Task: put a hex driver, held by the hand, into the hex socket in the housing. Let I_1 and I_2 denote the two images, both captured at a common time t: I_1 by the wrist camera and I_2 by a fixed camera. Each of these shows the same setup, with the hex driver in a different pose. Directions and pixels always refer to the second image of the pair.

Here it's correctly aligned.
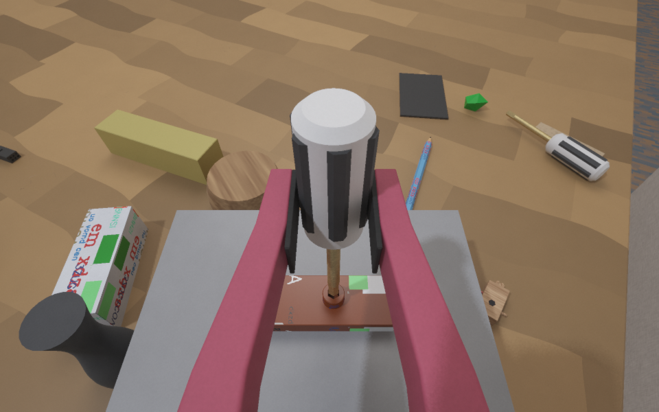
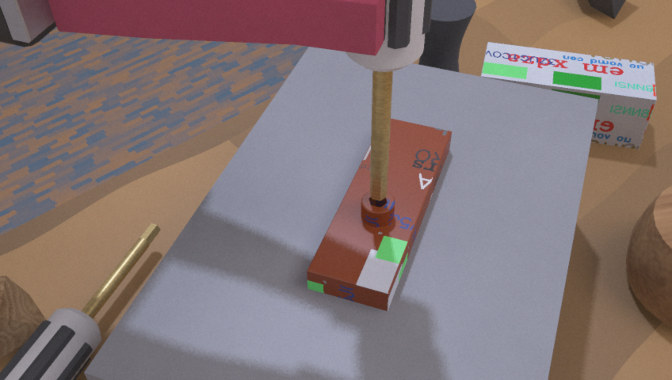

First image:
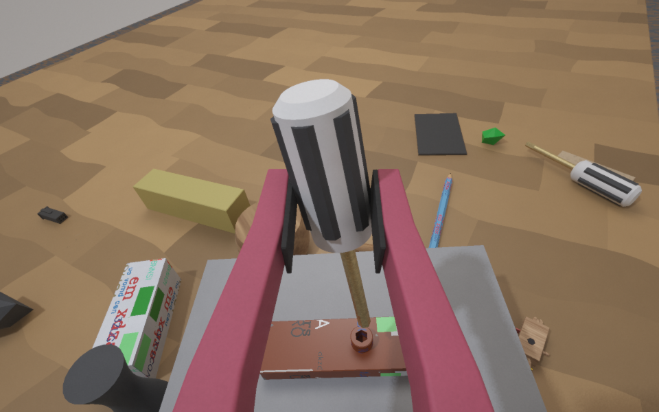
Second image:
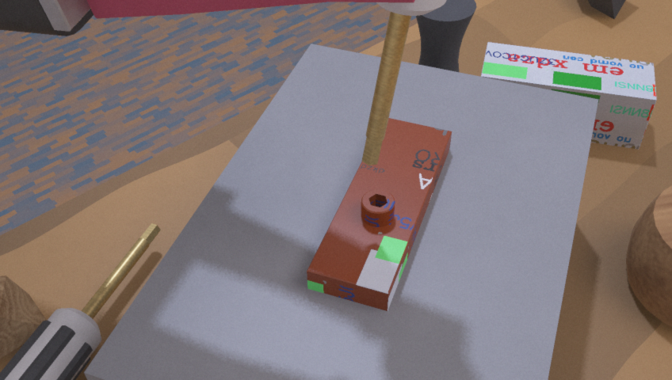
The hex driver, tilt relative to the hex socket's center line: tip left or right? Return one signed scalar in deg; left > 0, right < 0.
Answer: 8
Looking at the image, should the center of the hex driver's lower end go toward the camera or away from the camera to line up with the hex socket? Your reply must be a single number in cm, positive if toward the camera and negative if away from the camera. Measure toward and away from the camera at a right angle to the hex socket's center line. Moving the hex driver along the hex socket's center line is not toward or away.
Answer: -0.12
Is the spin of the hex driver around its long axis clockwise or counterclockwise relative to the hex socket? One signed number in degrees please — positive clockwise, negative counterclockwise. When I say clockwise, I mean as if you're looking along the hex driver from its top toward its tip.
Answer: 19
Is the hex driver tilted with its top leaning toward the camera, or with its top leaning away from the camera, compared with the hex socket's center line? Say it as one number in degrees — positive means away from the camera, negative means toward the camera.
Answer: 3
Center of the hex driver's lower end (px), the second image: (369, 160)
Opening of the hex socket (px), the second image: (378, 200)
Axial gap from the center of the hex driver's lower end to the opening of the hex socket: 1.92 cm

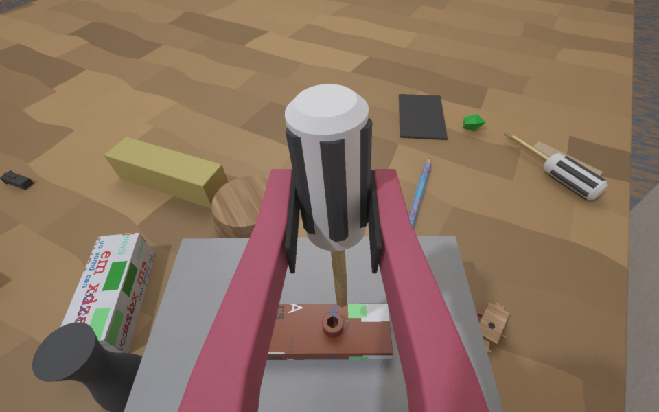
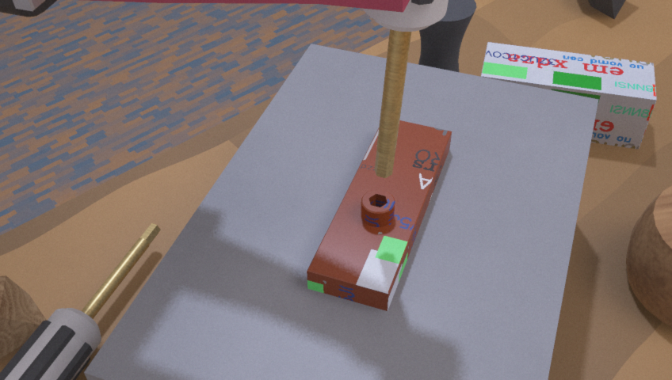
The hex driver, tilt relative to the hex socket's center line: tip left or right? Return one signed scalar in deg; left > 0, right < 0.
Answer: 3
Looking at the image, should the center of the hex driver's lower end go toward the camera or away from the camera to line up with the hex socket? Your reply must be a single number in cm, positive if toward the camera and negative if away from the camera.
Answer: -0.56
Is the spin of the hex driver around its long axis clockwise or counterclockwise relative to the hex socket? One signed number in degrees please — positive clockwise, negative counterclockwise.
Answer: 0
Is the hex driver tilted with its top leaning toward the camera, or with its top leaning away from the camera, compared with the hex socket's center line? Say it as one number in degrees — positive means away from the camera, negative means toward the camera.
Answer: 1
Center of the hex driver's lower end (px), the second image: (383, 172)
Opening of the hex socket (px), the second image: (378, 200)
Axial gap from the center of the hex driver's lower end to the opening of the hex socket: 1.81 cm

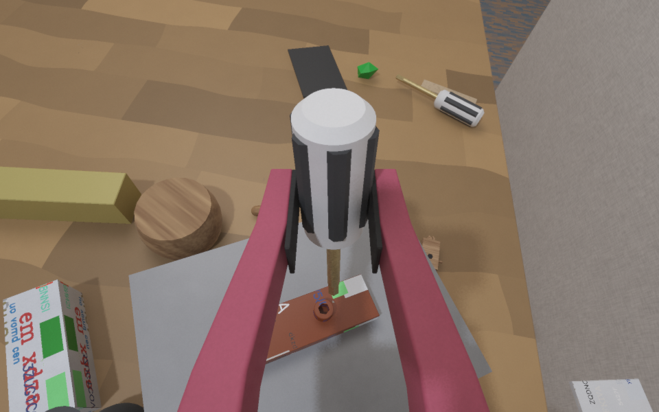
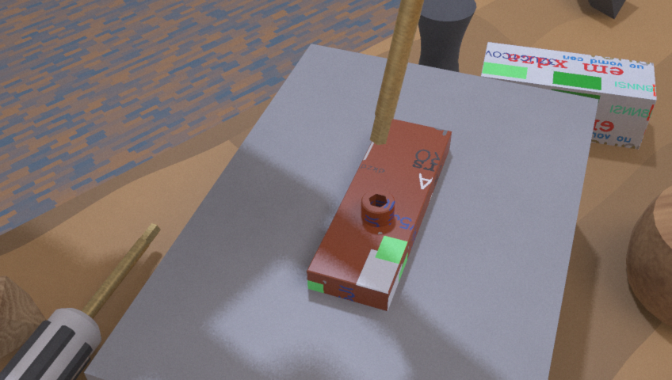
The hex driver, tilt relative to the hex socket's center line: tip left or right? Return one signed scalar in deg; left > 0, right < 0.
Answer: 9
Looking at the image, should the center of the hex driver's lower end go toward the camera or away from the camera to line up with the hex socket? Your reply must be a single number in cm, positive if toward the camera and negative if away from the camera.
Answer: -0.33
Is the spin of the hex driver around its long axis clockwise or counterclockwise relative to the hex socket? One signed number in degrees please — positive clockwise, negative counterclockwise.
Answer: 22
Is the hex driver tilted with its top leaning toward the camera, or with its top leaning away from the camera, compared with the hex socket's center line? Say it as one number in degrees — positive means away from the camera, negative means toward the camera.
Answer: -1
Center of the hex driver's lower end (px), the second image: (378, 139)
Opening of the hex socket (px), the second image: (378, 200)
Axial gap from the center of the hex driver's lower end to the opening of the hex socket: 2.99 cm
